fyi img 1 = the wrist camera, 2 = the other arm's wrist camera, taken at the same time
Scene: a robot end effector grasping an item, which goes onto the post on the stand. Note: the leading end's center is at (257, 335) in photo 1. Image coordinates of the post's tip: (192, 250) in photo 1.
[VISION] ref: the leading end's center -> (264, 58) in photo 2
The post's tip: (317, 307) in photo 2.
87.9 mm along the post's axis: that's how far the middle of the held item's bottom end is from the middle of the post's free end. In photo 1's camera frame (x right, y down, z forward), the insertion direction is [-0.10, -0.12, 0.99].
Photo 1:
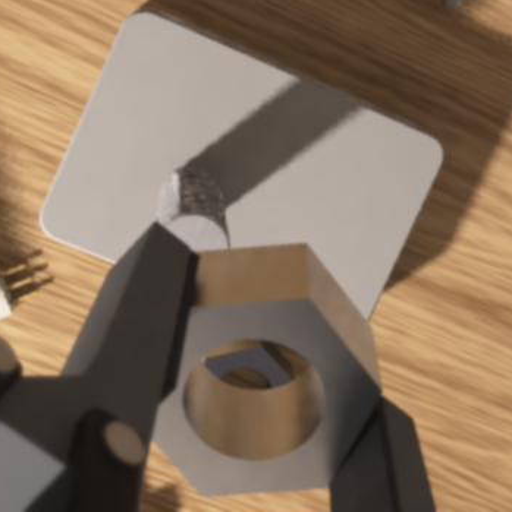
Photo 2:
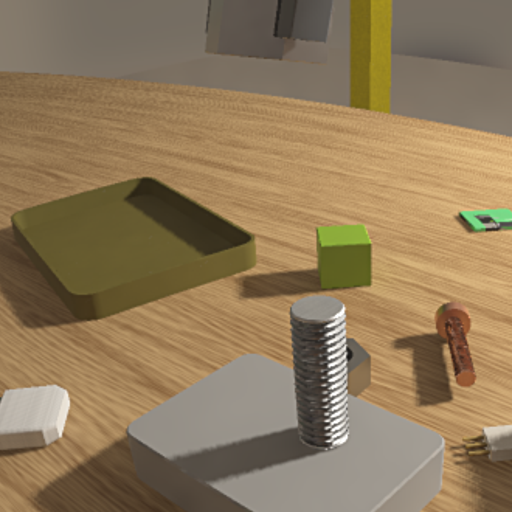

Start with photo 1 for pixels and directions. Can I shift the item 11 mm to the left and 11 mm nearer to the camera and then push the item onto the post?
Not yet. That move goes the wrong way. Swing the item's back end 6.6° to the right and 10.0° nearer to the camera, pivoting on its leading end. Shift the item 11 mm to the left and 11 mm further from the camera. Then slide it straight on.
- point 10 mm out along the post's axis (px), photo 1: (192, 262)
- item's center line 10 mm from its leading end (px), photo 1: (255, 372)
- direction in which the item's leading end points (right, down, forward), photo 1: [0.00, -0.30, 0.95]
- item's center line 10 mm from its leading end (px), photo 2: (268, 24)
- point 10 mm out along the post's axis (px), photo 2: (316, 281)
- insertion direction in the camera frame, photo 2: [-0.01, 0.84, 0.54]
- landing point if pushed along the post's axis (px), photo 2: (279, 320)
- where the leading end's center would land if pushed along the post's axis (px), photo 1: (231, 203)
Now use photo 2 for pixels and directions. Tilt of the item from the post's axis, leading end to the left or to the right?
left
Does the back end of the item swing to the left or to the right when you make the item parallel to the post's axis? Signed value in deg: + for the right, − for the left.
-8.9
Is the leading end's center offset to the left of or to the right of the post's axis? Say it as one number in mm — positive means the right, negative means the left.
-13
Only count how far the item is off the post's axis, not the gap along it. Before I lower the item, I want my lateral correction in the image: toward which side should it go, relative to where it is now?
The right.
